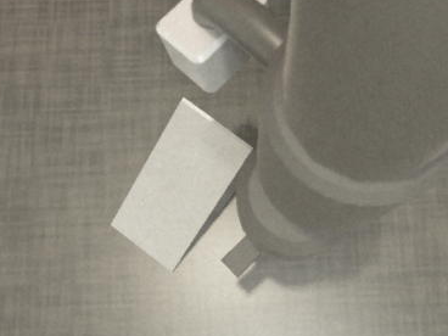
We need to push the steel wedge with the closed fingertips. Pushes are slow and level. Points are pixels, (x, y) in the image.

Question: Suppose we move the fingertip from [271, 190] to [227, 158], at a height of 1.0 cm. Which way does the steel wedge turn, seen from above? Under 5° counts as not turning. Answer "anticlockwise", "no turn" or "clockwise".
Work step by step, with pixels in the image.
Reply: In the image, it goes mostly left.
The center of mass is at [191, 176].
The push's line passes above the center of mass.
Pushing left, above the center of mass, turns it counterclockwise.
Answer: anticlockwise
